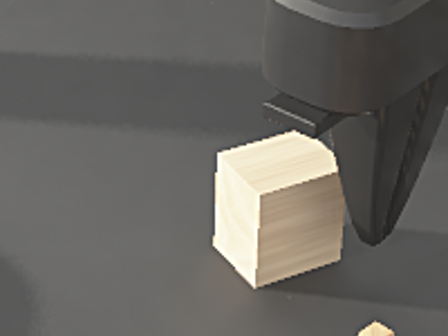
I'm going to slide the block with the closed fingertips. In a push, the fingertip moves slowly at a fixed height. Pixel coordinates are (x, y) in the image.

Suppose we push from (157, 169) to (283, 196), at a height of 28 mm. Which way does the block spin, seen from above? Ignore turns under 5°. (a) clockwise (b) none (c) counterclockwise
c
